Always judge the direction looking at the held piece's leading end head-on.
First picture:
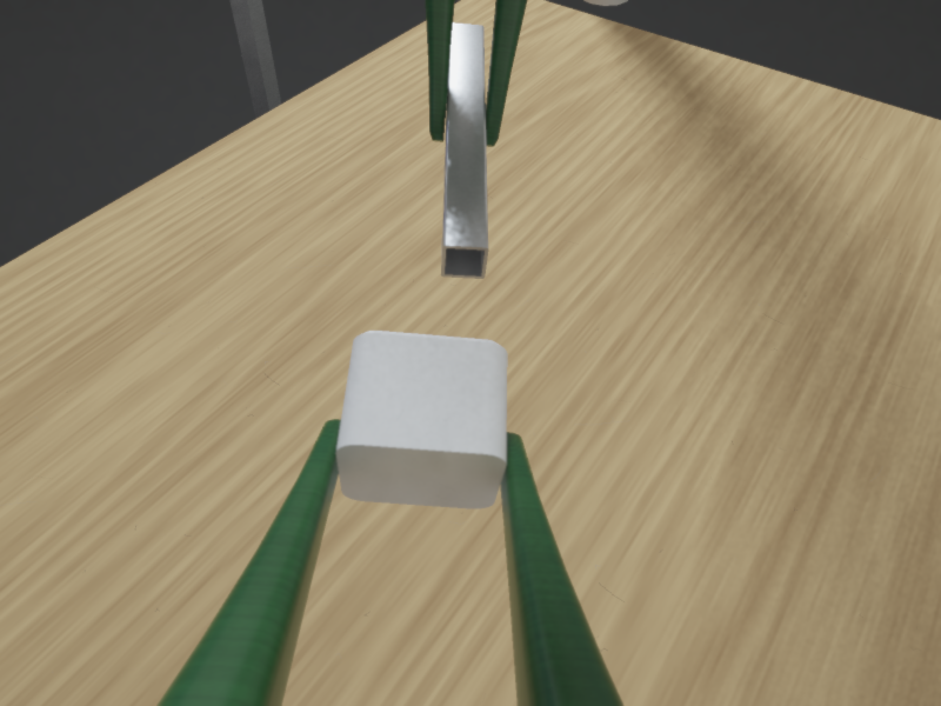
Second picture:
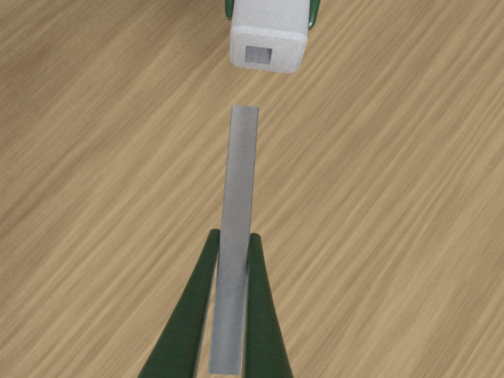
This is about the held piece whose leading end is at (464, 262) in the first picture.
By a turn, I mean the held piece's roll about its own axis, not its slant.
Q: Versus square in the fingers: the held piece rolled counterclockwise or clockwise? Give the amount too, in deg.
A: 1° counterclockwise
